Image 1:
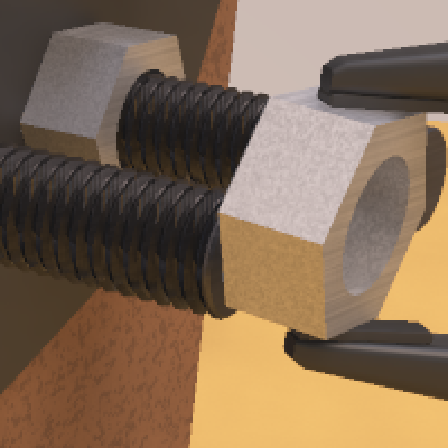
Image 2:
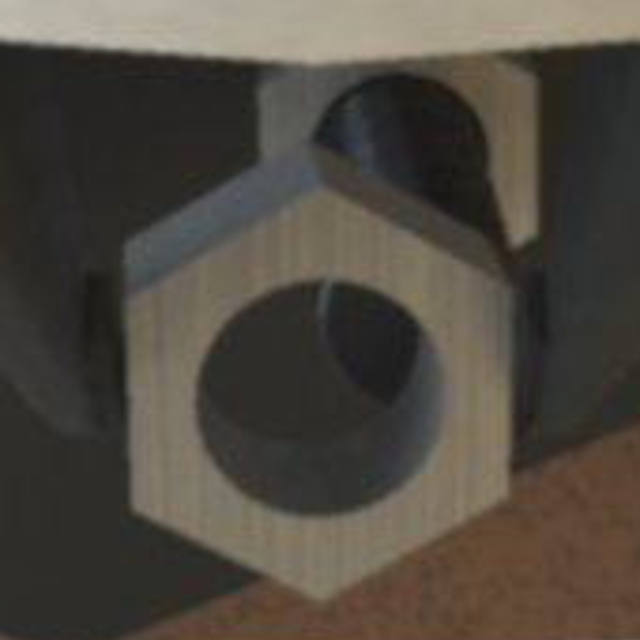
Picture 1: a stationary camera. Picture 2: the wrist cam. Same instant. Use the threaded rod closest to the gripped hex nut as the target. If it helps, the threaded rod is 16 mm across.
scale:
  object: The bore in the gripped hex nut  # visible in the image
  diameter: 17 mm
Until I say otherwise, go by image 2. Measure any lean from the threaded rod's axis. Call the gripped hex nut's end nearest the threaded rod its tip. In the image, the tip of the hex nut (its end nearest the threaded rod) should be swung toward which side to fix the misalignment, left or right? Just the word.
right

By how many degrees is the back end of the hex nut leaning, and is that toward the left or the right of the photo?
4.9°, toward the right.

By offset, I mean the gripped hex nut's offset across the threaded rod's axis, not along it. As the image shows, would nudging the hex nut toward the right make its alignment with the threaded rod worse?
No

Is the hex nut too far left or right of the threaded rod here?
left

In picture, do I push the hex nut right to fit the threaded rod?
Yes
